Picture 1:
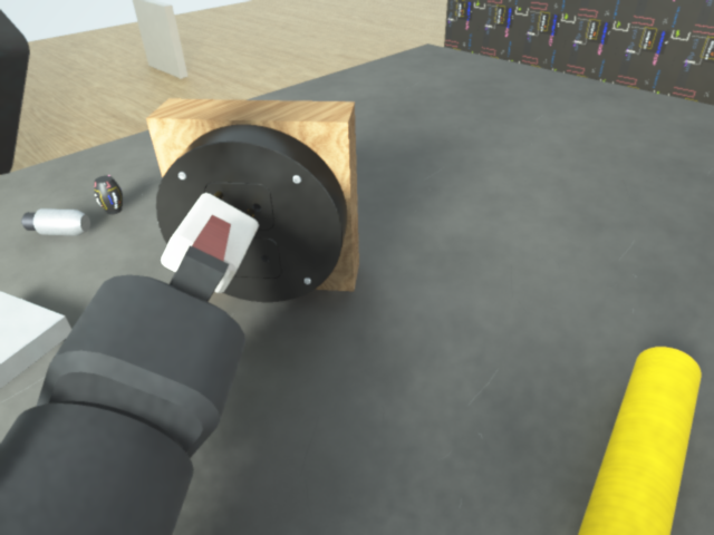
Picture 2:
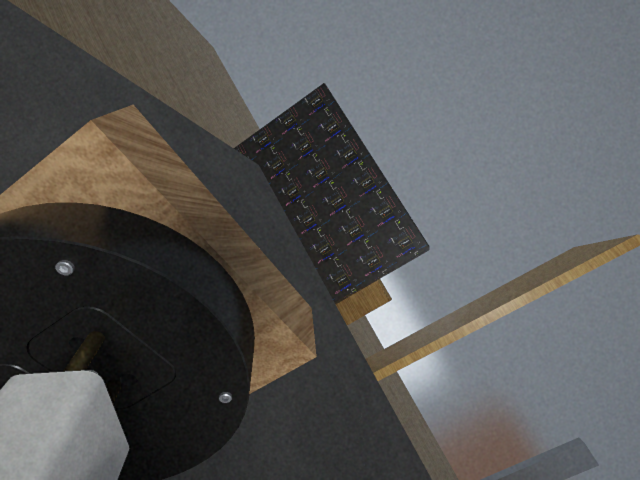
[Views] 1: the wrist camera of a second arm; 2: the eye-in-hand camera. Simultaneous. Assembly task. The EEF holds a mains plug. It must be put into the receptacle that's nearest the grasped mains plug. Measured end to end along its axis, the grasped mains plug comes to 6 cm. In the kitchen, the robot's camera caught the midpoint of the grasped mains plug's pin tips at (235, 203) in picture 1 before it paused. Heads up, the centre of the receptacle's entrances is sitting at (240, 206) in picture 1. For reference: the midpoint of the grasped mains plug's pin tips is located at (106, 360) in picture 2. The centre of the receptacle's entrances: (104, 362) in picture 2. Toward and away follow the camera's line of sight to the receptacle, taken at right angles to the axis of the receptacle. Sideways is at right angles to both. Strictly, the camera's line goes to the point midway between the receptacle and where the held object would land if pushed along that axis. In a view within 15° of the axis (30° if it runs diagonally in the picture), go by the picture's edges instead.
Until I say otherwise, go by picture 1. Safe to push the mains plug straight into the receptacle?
Not yet. Roll the mains plug 33 deg counterclockwise, as seen from its rear end. Shift the mains plug 3.1 mm right and 2.4 mm away from the camera. Then guide it straight in.
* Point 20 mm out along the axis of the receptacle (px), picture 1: (229, 225)
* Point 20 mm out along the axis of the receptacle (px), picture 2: (70, 421)
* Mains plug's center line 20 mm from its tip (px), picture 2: (71, 421)
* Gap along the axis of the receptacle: 2.4 mm
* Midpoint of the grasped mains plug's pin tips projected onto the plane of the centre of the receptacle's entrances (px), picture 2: (110, 354)
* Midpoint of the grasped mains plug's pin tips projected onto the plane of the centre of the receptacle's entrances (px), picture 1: (236, 200)

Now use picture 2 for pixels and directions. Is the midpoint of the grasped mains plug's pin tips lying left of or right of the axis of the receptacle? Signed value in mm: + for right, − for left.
+0.2
